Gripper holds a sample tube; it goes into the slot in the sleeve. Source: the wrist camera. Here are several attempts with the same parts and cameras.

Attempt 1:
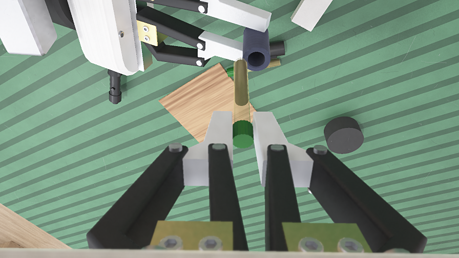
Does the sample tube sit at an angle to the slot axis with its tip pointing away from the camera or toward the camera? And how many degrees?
0°

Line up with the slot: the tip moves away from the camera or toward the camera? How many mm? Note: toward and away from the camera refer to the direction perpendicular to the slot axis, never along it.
Away, 1 mm
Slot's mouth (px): [256, 59]
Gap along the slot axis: 5 mm

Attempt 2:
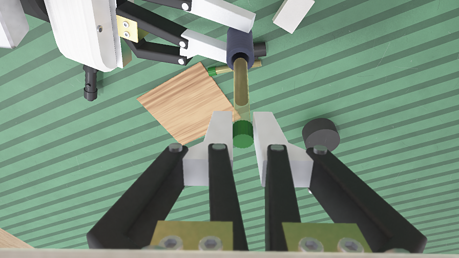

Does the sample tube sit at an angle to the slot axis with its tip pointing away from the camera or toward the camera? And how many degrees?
0°

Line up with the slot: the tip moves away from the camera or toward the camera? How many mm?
0 mm
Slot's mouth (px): [240, 60]
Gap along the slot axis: 3 mm

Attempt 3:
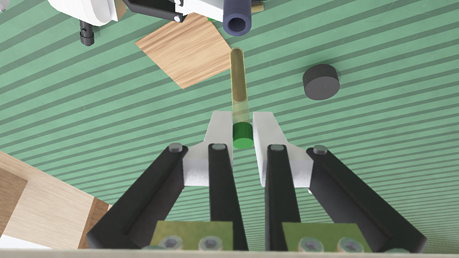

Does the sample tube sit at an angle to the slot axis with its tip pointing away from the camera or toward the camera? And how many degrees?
Away, 5°

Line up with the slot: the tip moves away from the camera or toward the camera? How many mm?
Toward, 5 mm
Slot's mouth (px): [237, 25]
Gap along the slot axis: 17 mm

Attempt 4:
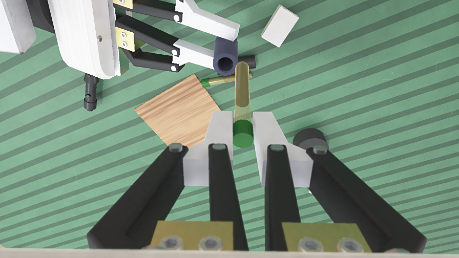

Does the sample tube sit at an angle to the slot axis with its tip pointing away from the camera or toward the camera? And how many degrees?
Toward, 1°

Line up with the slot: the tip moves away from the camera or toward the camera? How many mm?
Away, 9 mm
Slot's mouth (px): [225, 64]
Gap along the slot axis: 18 mm

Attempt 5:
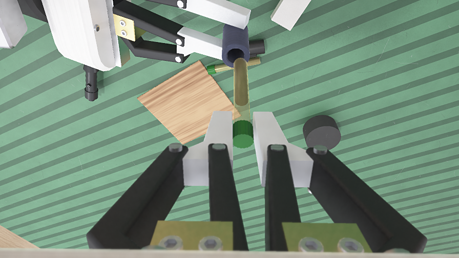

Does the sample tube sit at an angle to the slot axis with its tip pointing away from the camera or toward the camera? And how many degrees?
0°

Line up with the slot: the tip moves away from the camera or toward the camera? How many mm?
Toward, 1 mm
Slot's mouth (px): [235, 56]
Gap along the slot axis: 5 mm

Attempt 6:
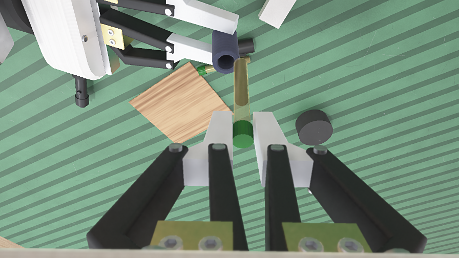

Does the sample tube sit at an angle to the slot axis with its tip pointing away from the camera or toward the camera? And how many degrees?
Away, 2°

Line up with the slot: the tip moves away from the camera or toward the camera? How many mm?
Away, 2 mm
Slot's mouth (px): [226, 62]
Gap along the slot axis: 4 mm

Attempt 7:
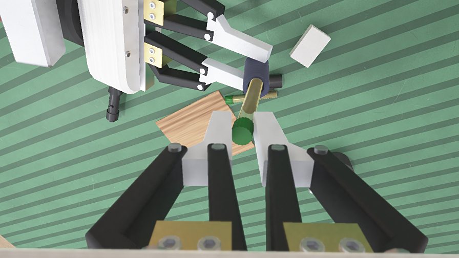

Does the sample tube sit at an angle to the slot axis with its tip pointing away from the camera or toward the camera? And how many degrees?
Away, 9°

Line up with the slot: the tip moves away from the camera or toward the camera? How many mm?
Away, 4 mm
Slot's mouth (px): [255, 87]
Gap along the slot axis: 1 mm

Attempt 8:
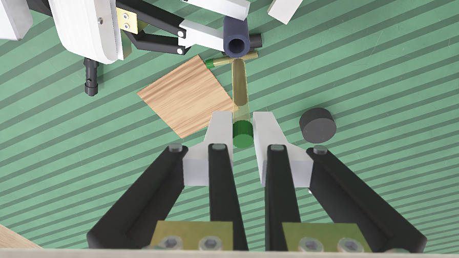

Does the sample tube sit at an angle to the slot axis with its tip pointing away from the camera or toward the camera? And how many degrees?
0°

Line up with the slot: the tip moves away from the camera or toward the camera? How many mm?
Toward, 1 mm
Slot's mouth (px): [236, 46]
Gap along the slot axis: 17 mm
